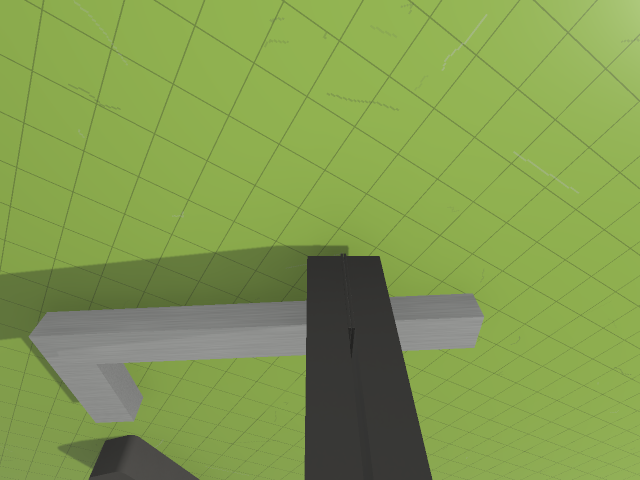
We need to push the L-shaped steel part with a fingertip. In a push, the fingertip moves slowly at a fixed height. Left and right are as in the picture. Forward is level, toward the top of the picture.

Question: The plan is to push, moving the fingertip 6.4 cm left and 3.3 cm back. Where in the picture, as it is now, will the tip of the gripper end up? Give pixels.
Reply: (167, 347)

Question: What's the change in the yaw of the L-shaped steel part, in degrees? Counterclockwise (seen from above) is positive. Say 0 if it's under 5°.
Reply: 0

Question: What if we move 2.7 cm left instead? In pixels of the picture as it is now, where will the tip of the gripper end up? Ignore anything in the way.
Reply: (257, 281)

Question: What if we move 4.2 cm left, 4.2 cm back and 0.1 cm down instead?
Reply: (231, 359)

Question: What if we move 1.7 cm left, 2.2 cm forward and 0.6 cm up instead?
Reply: (282, 238)
